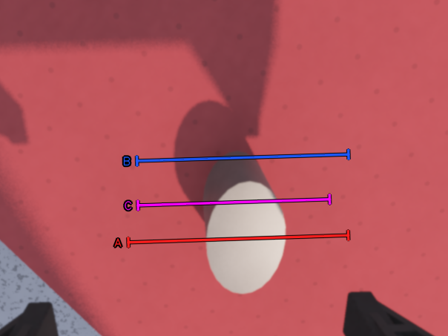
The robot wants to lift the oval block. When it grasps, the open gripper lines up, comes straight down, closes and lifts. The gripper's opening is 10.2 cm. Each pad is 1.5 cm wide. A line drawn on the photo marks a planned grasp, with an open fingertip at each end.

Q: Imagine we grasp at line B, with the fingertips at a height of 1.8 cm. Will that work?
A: No.
